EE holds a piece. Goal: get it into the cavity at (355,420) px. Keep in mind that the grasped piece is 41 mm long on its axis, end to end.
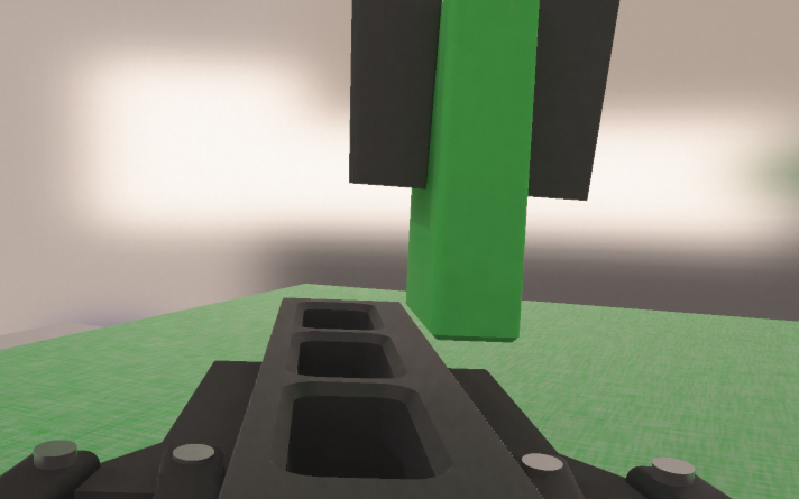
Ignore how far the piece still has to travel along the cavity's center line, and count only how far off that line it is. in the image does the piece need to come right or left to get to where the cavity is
left

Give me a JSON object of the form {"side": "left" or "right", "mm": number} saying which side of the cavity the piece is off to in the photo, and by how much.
{"side": "right", "mm": 12}

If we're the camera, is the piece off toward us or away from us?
away from us
